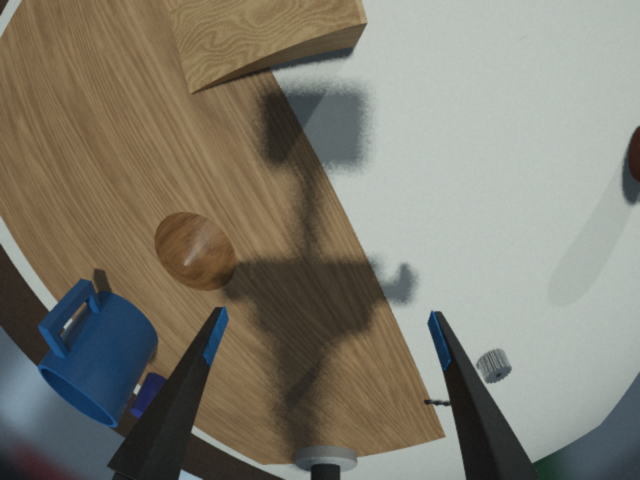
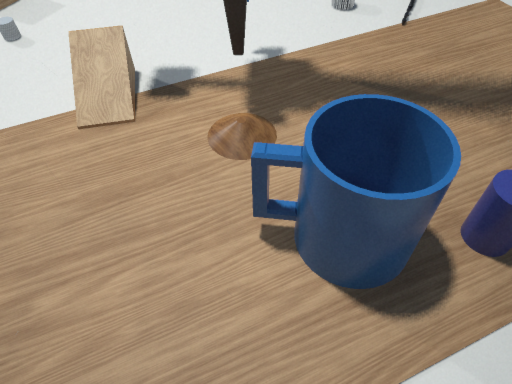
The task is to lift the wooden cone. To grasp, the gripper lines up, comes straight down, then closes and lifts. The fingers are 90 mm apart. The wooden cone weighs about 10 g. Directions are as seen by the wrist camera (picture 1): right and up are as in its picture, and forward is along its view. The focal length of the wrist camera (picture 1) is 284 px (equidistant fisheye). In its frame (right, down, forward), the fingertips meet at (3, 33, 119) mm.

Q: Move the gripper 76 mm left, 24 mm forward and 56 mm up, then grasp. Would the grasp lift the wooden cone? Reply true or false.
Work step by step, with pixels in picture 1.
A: Open fingertips: (127, 201) and (266, 196)
Their height above the table: 7 mm
Way in: clear.
Between the pads: nothing. They close 17 mm to the side of it.
Answer: false

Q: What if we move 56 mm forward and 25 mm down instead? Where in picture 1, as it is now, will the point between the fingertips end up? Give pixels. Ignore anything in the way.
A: (325, 331)

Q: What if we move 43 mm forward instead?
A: (326, 297)
